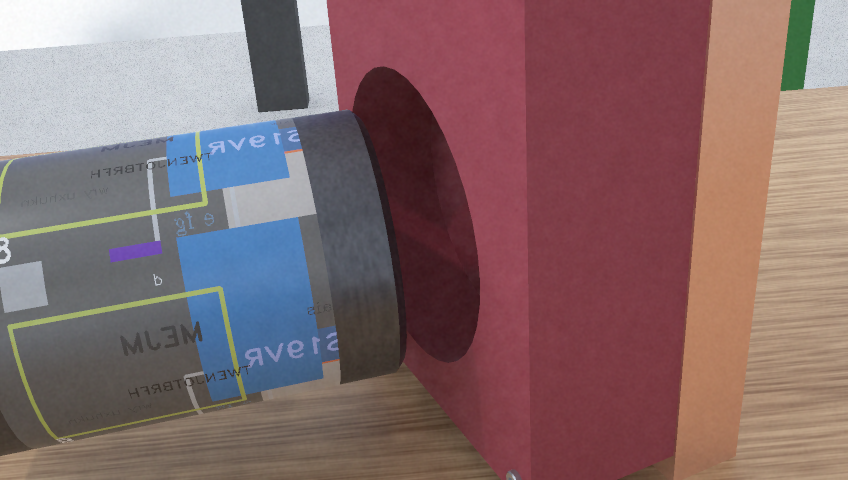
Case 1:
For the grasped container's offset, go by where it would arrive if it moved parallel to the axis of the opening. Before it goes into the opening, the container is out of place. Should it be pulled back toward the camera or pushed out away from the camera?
Pulled back
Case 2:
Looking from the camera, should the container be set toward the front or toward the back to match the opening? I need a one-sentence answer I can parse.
It should be set toward the front.
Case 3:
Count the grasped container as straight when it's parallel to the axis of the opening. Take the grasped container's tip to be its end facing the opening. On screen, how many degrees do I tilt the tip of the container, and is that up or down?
4.7°, up
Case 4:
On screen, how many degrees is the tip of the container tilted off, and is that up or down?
4.7°, down
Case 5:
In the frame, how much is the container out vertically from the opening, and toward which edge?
4 mm, toward the bottom edge
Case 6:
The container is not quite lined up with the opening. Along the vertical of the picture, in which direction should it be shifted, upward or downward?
Upward
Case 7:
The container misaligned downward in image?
Yes
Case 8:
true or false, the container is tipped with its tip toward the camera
true
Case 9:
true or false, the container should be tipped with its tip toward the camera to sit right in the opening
false
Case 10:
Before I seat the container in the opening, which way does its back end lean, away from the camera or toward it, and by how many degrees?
Away from the camera, by 10.2 degrees.
